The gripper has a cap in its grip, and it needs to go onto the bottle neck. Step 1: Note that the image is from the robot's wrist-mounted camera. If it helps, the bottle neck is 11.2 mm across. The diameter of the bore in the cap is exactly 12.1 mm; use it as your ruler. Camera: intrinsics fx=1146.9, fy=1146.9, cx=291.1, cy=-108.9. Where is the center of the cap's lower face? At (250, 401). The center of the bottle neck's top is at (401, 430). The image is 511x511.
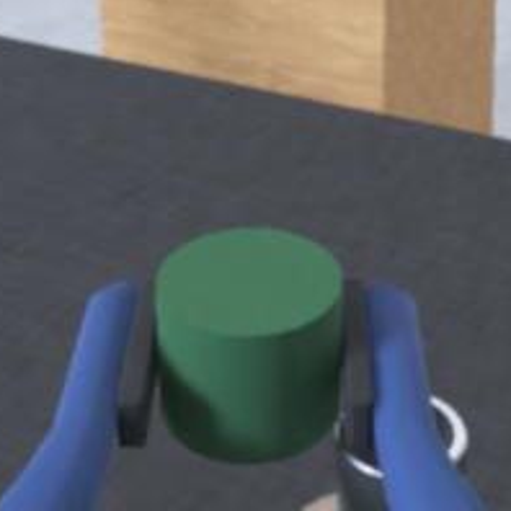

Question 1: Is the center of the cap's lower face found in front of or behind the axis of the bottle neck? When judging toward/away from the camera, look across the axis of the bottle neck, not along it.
behind

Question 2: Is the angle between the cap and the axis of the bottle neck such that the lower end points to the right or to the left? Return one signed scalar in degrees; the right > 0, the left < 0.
-1
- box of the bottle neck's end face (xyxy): [336, 388, 467, 477]
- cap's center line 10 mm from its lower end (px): (249, 301)
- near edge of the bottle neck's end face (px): (406, 477)
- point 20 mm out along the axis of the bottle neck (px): (402, 217)
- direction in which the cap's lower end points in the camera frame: [0.00, 0.97, 0.25]
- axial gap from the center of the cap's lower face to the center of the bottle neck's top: 1 mm
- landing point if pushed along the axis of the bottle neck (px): (250, 409)
